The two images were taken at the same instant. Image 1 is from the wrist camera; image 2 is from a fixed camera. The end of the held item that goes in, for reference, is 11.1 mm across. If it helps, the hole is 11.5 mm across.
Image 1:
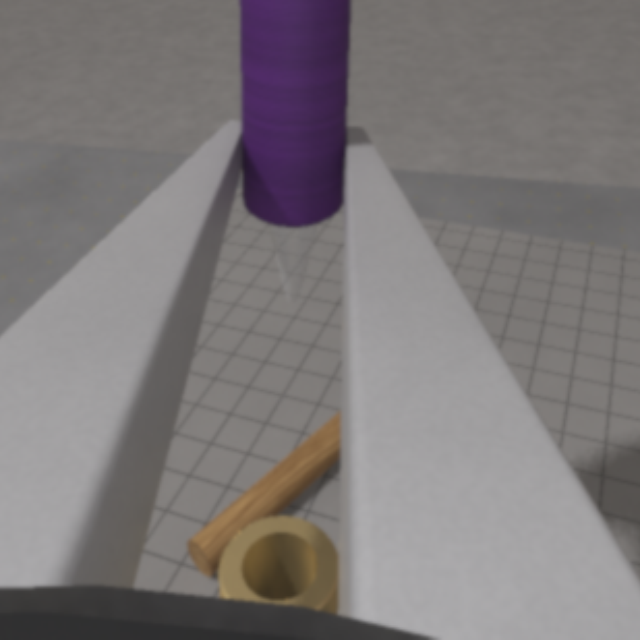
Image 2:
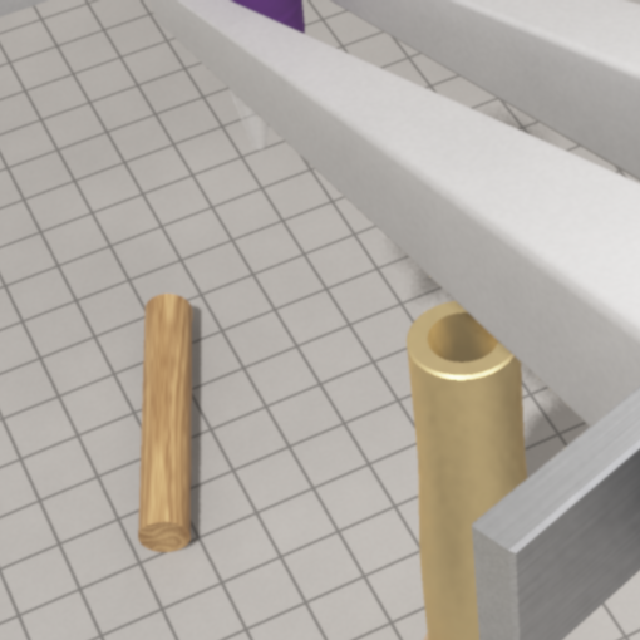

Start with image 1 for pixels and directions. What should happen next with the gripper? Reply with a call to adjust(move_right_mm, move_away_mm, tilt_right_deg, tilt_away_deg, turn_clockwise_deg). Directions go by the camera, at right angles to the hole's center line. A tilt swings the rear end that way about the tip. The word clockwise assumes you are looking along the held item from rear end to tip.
adjust(-1.8, -43.6, 0, 2, 0)
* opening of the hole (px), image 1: (279, 565)
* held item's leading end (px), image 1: (292, 298)
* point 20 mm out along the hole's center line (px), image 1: (280, 461)
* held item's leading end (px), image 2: (259, 145)
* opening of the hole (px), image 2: (463, 337)
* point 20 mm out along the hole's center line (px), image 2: (456, 241)
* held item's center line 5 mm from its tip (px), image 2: (256, 121)
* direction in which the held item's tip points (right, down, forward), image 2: [-0.02, 0.66, 0.75]
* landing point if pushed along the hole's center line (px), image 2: (272, 224)
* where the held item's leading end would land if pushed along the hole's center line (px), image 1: (291, 369)
